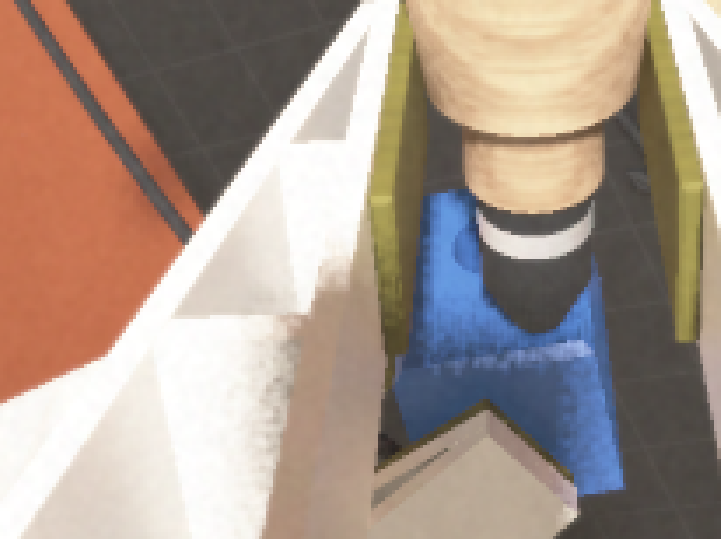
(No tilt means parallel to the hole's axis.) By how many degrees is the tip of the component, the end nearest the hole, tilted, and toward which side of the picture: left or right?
9° to the left
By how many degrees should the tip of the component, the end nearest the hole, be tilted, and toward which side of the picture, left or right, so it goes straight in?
9° to the right
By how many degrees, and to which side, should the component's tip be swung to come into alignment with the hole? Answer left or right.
9 degrees, right
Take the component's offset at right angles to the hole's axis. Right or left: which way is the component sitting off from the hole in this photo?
right
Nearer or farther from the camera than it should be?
nearer
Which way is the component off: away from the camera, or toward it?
toward
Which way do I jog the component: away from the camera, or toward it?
away
